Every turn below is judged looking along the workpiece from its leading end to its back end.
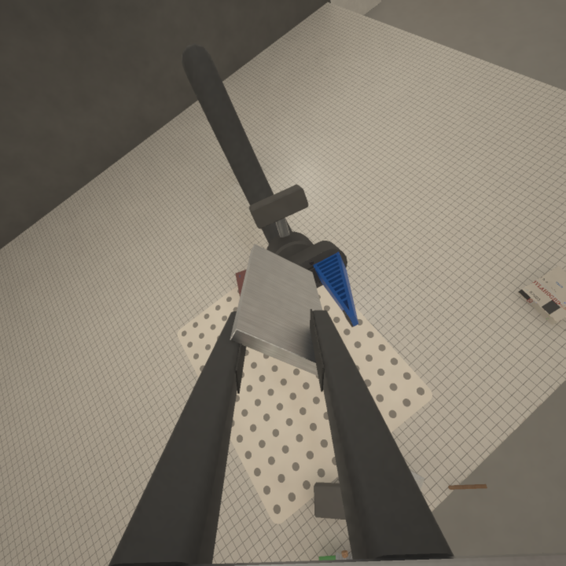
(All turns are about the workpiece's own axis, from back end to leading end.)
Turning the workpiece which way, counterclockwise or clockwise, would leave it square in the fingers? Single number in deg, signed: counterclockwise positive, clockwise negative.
-29
